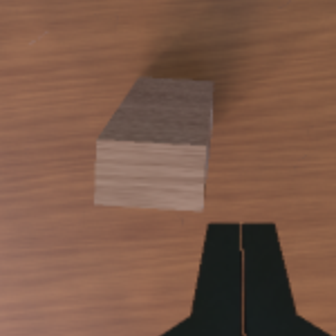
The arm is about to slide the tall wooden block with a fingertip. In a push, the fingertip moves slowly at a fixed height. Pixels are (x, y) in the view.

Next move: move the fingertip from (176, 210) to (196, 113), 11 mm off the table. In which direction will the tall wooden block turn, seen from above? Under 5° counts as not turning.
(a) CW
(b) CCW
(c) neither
b
